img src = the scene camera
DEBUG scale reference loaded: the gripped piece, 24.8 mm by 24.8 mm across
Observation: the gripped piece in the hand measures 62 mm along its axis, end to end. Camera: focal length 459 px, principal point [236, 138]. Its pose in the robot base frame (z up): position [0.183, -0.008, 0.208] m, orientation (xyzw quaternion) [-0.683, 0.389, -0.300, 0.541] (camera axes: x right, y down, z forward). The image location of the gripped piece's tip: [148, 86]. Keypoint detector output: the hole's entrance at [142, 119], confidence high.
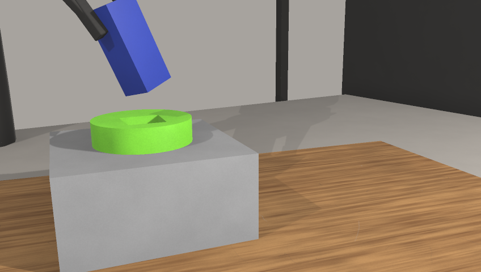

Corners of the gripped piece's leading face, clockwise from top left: [125, 96], [149, 81], [171, 77], [147, 92]
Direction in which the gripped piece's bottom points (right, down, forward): [0.36, 0.86, 0.36]
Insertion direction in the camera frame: [0.01, 0.97, 0.24]
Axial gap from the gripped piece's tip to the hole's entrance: 22.3 mm
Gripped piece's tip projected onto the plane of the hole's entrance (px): [150, 117]
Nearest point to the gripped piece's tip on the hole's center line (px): [140, 88]
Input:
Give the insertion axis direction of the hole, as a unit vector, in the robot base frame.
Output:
[0.00, 0.00, -1.00]
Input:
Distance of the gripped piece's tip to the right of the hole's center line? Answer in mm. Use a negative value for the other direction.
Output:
5.6
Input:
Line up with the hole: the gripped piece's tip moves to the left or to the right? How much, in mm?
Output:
5.6 mm left
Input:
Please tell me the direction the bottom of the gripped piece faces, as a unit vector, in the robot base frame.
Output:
[0.30, -0.22, -0.93]
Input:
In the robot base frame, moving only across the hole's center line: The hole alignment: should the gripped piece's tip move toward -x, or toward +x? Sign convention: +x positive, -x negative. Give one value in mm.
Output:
-9.0
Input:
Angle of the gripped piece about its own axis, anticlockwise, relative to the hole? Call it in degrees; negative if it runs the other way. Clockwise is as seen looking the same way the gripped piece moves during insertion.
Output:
31
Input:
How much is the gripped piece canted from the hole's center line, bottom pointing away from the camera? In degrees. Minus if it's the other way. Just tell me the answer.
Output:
5
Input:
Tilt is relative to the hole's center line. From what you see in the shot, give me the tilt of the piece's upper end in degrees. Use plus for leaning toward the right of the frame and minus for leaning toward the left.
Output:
-22°
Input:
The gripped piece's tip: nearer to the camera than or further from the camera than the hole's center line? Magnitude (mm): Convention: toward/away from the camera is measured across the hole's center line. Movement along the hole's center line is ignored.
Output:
Can't tell exactly from this view: probably between 1.0 mm nearer and 15.0 mm further. A closer look or another angle would help.
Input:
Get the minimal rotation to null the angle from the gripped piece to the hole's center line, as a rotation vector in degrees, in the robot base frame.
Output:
[13, 18, 0]
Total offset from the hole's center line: 9.1 mm
